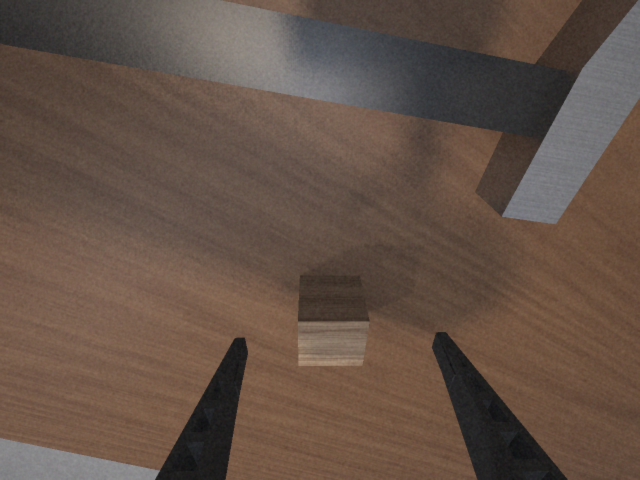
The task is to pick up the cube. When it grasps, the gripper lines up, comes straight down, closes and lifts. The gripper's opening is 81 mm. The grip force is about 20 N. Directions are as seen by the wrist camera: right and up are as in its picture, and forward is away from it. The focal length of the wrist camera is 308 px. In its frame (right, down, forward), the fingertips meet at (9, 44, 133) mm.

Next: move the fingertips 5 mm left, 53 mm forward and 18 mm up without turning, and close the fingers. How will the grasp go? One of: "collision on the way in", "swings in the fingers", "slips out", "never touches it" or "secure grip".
secure grip

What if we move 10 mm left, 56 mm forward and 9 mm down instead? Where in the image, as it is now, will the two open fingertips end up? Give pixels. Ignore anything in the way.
(252, 327) and (384, 324)

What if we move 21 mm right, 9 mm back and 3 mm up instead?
(292, 344) and (493, 339)
